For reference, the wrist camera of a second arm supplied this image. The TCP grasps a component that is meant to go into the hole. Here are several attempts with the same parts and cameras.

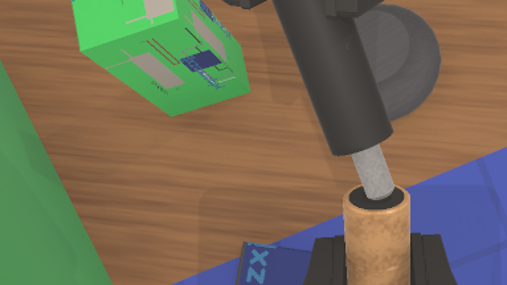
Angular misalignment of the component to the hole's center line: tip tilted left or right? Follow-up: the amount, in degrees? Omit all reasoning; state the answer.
right, 18.0°
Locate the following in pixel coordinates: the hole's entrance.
[376, 196]
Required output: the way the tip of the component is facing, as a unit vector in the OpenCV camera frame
[0.34, 0.86, 0.39]
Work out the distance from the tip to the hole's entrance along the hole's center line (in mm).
0.8 mm

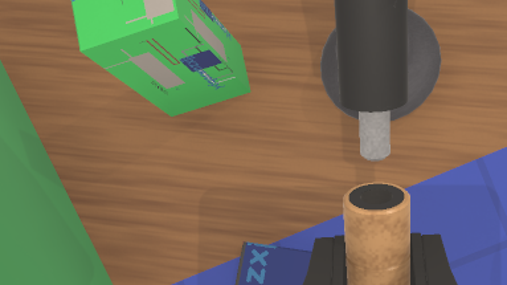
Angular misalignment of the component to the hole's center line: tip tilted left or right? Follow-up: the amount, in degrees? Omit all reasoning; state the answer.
0.0°
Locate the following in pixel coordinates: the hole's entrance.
[376, 196]
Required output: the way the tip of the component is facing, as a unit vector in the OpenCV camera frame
[0.03, 0.84, 0.54]
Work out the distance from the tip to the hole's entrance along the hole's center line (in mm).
8.3 mm

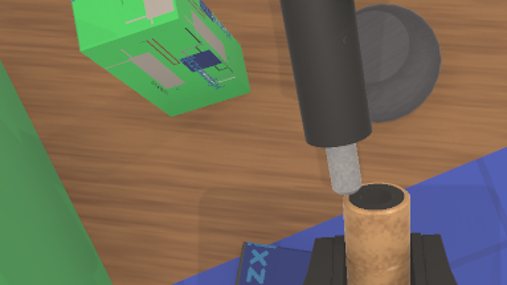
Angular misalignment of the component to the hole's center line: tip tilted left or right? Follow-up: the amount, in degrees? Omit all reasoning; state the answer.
right, 5.9°
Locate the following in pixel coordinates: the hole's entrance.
[376, 196]
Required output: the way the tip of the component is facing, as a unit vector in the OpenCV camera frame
[0.14, 0.86, 0.49]
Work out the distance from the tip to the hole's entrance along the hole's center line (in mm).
2.7 mm
